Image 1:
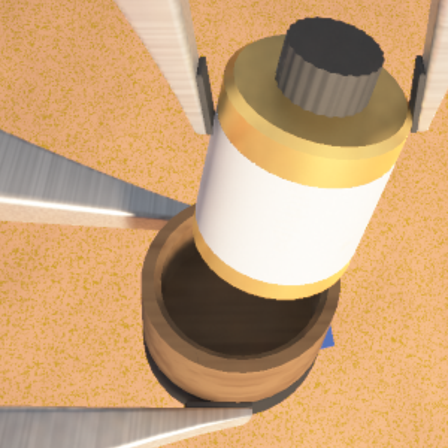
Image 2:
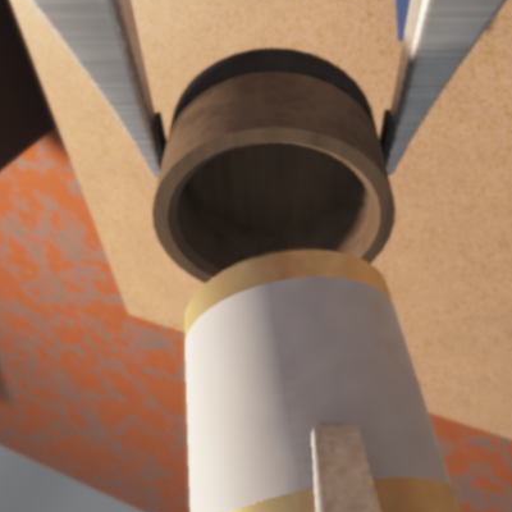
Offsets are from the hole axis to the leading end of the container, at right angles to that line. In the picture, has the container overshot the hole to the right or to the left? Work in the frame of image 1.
It has overshot to the right.

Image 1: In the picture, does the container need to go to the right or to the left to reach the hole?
It needs to go to the left.

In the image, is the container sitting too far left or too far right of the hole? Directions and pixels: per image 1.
Right

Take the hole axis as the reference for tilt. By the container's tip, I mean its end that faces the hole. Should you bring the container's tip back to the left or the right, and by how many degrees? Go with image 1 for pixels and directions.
The right, 4°

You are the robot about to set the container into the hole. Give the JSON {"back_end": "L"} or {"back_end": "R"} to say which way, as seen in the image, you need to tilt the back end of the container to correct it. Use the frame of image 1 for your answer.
{"back_end": "L"}

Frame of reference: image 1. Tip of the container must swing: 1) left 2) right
2

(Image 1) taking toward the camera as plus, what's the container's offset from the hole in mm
-4 mm

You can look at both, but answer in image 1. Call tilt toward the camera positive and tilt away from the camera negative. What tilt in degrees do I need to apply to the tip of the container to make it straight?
-8°
